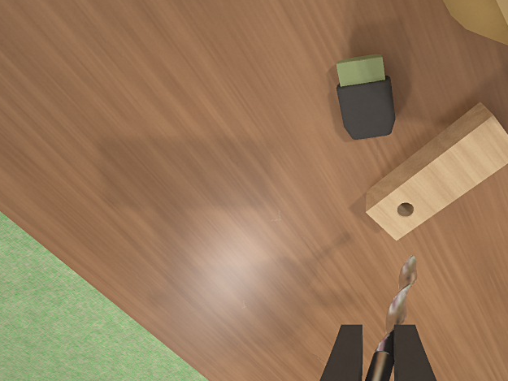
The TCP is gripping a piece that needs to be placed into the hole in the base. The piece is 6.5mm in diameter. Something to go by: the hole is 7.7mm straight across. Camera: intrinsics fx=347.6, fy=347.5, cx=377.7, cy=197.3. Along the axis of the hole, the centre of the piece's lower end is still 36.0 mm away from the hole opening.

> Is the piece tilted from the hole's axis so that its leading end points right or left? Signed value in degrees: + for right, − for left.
19
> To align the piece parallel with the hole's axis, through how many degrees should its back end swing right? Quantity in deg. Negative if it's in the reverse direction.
19
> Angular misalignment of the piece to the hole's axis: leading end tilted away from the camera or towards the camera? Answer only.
Towards
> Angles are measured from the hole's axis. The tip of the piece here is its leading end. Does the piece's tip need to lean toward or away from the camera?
It needs to lean away from the camera.
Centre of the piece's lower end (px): (412, 261)
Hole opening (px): (405, 210)
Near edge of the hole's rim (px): (404, 203)
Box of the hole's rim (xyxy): [397, 203, 413, 217]
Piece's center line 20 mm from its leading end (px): (399, 305)
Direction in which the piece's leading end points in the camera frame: [0.29, -0.60, 0.74]
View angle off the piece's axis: 50°
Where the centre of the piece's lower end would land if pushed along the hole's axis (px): (405, 209)
